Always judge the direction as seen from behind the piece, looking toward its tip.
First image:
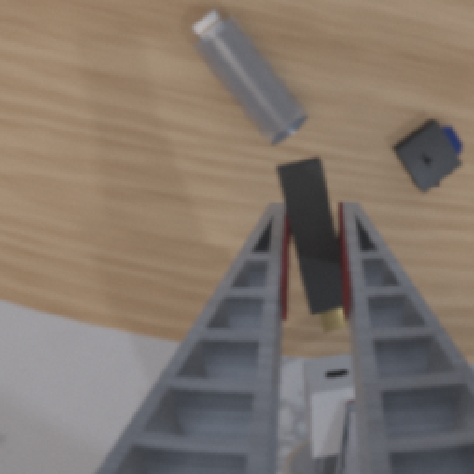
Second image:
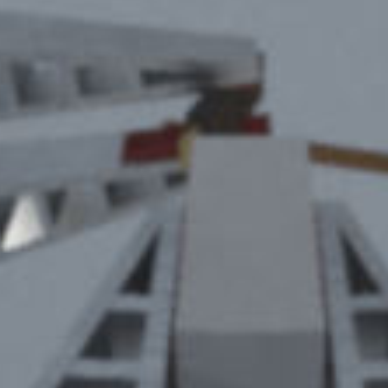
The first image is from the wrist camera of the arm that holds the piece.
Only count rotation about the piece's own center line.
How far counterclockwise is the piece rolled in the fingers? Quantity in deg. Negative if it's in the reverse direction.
9
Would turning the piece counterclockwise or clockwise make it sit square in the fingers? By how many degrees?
clockwise, 9°
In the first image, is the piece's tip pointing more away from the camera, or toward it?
away
